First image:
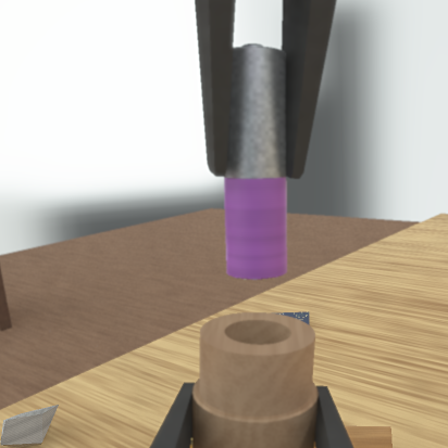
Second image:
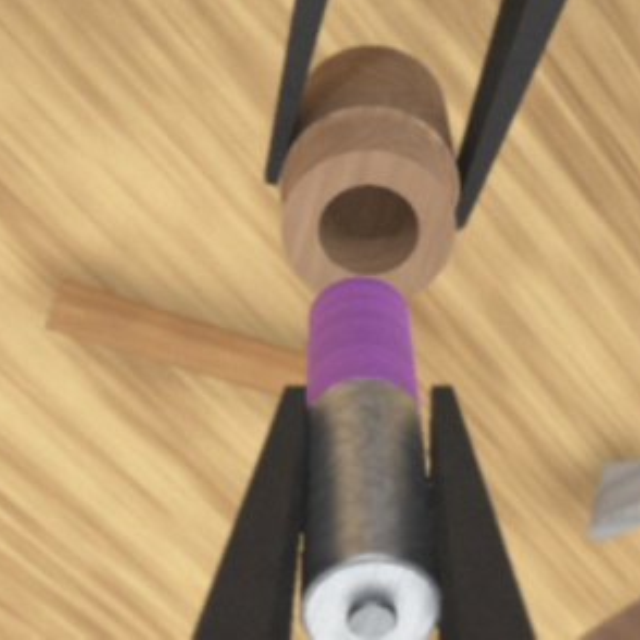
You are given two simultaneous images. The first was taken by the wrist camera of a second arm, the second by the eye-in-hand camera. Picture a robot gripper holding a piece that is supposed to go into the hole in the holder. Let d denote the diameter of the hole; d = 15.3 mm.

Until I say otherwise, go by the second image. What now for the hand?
Tilt the piece's rear end 3° left and 3° towards the camera, pivoting on its tip. Move the piece 1.1 mm right and 7.9 mm towards the camera. Then push it straight in.
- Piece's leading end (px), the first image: [257, 273]
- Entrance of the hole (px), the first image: [258, 331]
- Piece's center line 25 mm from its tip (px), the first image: [254, 166]
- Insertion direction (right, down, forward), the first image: [-0.05, 0.97, 0.23]
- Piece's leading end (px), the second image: [358, 317]
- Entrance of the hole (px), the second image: [368, 230]
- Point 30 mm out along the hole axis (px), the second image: [366, 343]
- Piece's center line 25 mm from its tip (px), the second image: [364, 438]
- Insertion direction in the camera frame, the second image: [-0.04, -0.34, 0.94]
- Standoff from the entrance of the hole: 11.7 mm
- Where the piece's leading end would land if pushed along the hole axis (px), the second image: [360, 276]
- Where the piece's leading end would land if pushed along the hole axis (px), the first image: [255, 319]

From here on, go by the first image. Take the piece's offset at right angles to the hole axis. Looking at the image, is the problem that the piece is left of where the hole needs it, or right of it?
It's left of it.

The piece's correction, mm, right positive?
0.8 mm
